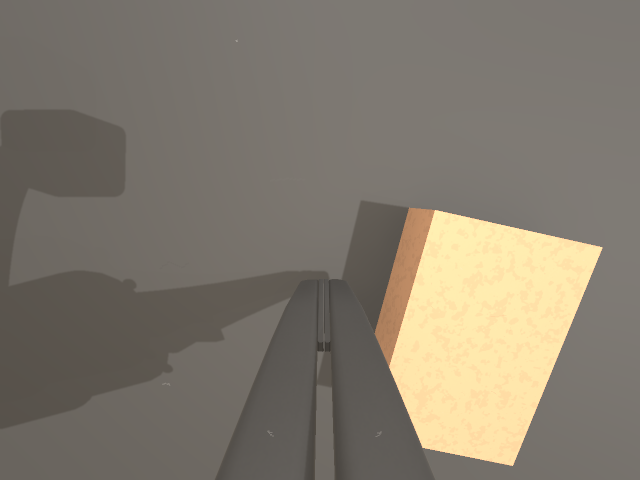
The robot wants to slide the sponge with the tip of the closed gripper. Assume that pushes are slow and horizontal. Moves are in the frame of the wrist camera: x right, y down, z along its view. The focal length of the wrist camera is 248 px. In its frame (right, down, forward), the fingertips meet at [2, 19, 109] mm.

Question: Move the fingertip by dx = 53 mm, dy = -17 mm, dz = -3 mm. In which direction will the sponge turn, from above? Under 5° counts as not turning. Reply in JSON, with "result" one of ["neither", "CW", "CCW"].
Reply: {"result": "CW"}

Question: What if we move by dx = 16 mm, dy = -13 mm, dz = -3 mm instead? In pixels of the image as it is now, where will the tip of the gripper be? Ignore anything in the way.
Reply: [360, 253]
